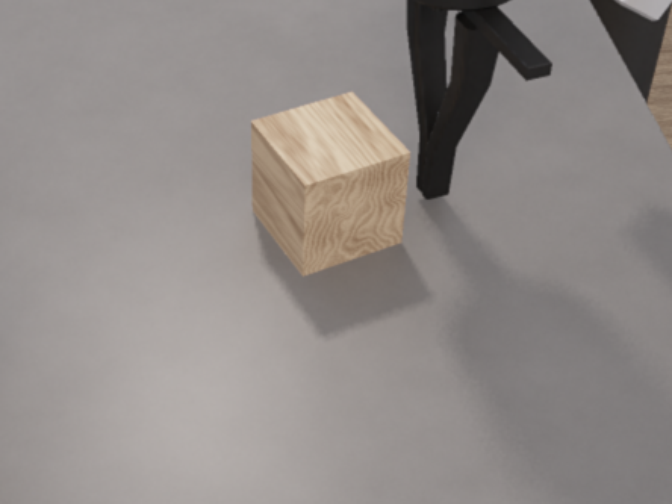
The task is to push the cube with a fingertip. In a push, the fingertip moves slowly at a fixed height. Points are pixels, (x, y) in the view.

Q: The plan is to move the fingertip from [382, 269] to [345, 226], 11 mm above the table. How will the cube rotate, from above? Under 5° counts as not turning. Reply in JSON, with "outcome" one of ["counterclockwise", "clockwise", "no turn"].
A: {"outcome": "no turn"}
